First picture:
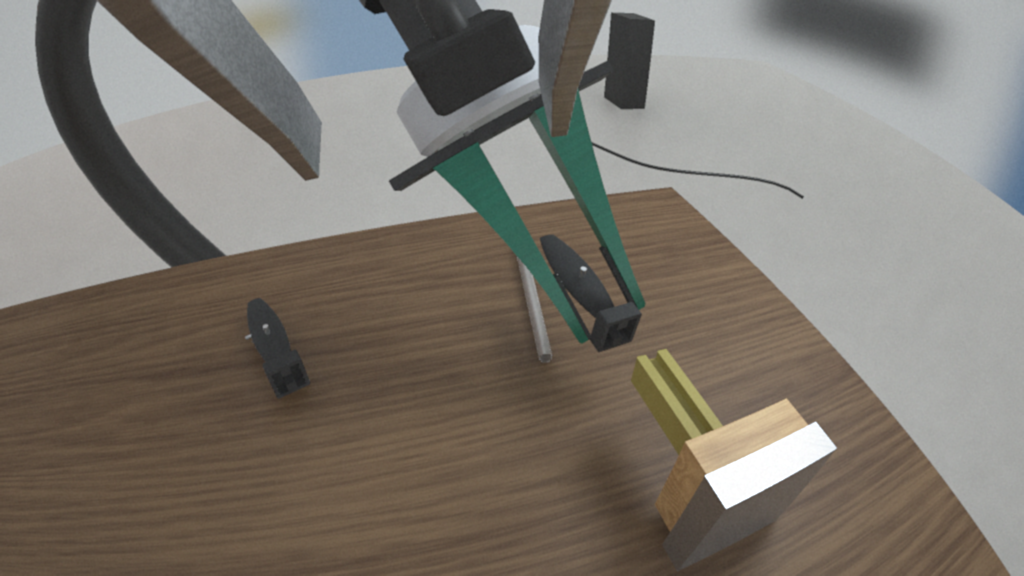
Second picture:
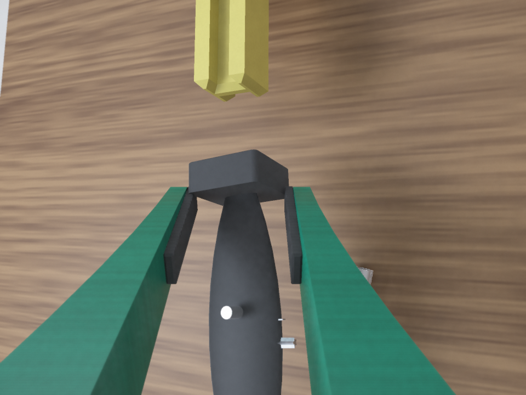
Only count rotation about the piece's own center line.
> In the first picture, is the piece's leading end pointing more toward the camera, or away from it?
toward

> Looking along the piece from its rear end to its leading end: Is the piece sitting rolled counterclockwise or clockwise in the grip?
counterclockwise

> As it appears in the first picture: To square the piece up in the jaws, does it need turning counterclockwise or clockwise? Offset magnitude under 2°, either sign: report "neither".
counterclockwise
